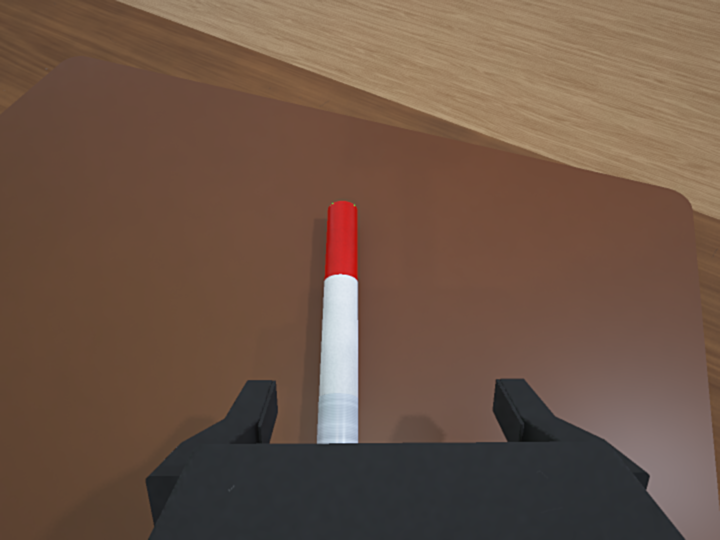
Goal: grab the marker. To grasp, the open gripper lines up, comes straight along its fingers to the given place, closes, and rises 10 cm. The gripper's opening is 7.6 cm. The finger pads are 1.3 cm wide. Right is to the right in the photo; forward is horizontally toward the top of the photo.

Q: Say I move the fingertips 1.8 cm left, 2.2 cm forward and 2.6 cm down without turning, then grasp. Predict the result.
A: It's held firmly, and lifts cleanly.
